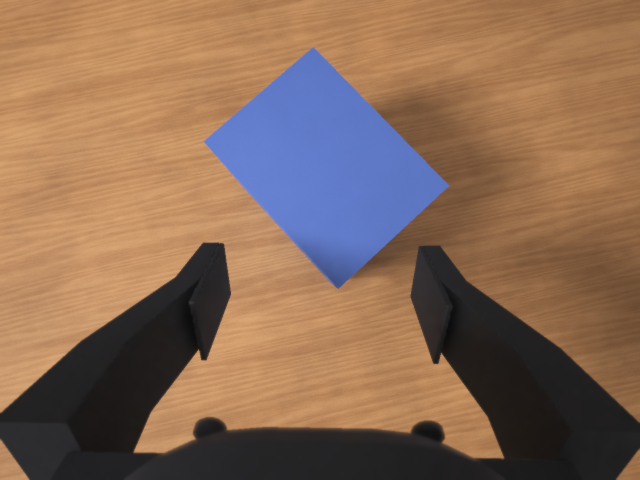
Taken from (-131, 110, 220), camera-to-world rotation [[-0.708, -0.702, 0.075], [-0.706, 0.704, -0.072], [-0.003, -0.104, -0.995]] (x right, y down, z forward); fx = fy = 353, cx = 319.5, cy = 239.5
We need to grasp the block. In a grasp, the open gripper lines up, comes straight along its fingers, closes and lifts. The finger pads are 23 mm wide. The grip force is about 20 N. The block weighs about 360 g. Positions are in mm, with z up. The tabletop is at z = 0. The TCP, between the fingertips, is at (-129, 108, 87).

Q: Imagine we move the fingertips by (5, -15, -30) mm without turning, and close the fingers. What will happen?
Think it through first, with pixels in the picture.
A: Open fingertips: (261, 241) and (411, 243)
Their height above the table: 57 mm
Way in: clear.
The fingers overlap it by 29 mm from their tips.
They meet a corner or a slope.
That's too steep for friction to hold.
Answer: It slips out as the fingers close.
